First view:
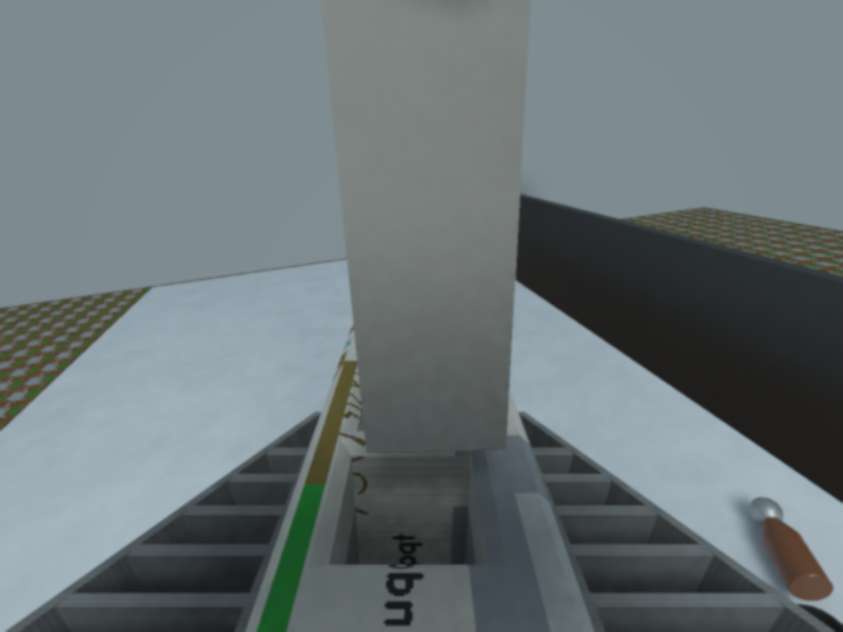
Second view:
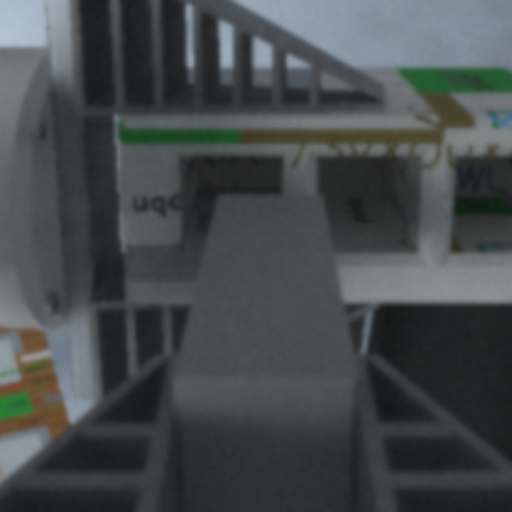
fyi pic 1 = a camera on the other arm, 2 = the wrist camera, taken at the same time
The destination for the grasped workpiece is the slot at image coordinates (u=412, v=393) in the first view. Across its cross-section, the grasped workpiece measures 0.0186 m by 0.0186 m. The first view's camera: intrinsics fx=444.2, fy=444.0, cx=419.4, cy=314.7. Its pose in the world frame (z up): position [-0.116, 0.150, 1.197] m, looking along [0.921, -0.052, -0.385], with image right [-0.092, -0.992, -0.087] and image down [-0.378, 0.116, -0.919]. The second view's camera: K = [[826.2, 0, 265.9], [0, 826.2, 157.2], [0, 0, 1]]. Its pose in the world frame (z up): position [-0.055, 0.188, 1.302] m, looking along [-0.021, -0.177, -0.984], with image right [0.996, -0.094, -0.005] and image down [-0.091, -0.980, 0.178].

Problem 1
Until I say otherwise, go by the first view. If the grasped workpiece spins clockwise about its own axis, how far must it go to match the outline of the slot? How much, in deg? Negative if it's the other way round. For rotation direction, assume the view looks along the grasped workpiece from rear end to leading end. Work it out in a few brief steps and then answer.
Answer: Across its leading end, its midline runs from (377, 415) to (490, 411)
Matched to the slot, that would run from (377, 415) to (490, 411)
So it's rolled about 0°
=> 0
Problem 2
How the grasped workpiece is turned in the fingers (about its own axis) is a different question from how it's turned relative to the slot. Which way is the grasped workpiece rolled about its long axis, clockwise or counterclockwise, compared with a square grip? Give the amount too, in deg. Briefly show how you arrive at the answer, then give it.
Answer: Across its leading end, its midline runs from (377, 415) to (490, 411)
Square in the fingers, that would run from (377, 415) to (490, 411)
So it's rolled about 0°
=> 0 degrees
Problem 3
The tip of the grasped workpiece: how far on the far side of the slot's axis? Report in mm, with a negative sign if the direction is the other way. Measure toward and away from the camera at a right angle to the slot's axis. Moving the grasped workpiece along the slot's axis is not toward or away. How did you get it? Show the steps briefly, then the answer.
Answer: The first view: leading end at (434, 413), slot at (412, 393)
The second view: leading end at (270, 242), slot at (369, 208)
Let g be the gap along the axis, d the offset away from the first view's camera, and s the offset to the right in the first view
s ≈ 3.7 mm
In the first view it looks -3.1 mm out along the axis: 0.84 g + 0.54 d - 0.01 s = -3.1
In the second view it looks -19.0 mm across the axis (right is positive): 0.93 d - 0.36 s = -19.0
Solving: g = 8.6 mm, d = -19.0 mm
=> -19.0
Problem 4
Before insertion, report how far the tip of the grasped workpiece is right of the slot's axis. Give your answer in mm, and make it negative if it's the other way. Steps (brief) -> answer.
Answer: Leading end at (434, 413), slot at (412, 393)
Gap along the axis ≈ 8.6 mm
Pushed straight in, it lands at (433, 458)
Its miss has a component of 20.6 px right
Scale that way ≈ 5.55 px/mm
Offset = 20.6 / 5.55 = 3.7 mm
=> +3.7
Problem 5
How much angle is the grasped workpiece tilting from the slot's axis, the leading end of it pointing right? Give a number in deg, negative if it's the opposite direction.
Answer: +2
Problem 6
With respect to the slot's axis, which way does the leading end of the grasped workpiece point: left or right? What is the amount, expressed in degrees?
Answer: Right, 2 degrees
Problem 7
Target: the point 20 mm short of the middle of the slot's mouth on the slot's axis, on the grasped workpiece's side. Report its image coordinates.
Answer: (412, 299)
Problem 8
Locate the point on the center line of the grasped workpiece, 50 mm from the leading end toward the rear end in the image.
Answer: (424, 31)
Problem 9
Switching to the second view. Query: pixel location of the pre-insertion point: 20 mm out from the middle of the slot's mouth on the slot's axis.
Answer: (383, 247)
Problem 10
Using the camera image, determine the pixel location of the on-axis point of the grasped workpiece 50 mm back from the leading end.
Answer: (267, 377)
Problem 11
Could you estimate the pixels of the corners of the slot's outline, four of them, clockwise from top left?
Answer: (317, 157), (425, 157), (419, 257), (316, 257)
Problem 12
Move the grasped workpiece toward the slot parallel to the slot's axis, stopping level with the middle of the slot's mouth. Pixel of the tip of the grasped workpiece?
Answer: (270, 226)
